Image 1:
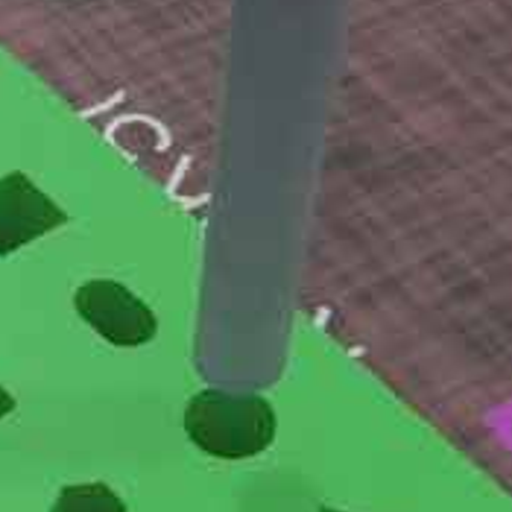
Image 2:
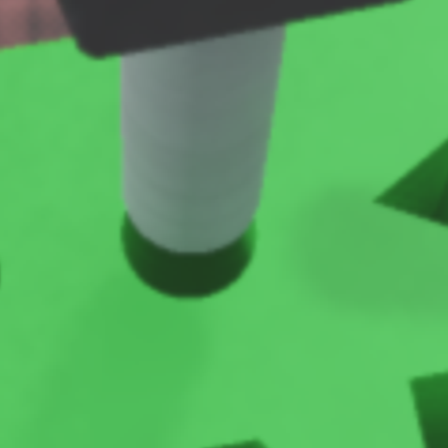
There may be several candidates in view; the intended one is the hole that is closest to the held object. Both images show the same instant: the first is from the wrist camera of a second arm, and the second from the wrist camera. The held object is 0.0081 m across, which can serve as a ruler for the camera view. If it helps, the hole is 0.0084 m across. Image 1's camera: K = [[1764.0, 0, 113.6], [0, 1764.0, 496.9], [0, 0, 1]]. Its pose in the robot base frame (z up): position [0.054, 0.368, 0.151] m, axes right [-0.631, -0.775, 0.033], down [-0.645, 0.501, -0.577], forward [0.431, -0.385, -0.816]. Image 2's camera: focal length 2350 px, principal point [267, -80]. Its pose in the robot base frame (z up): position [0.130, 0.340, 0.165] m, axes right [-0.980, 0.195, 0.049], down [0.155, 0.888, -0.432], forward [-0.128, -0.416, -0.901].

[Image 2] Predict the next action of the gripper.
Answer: It's lined up and straight, so push it straight in.
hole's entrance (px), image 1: [229, 421]
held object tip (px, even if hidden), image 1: [238, 360]
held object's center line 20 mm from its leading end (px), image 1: [262, 193]
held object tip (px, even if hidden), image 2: [192, 188]
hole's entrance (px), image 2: [189, 233]
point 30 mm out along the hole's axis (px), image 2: [200, 45]
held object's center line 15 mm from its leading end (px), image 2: [198, 93]
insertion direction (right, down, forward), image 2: [-0.05, 0.43, 0.90]
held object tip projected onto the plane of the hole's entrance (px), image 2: [189, 233]
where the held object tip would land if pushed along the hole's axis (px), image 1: [229, 421]
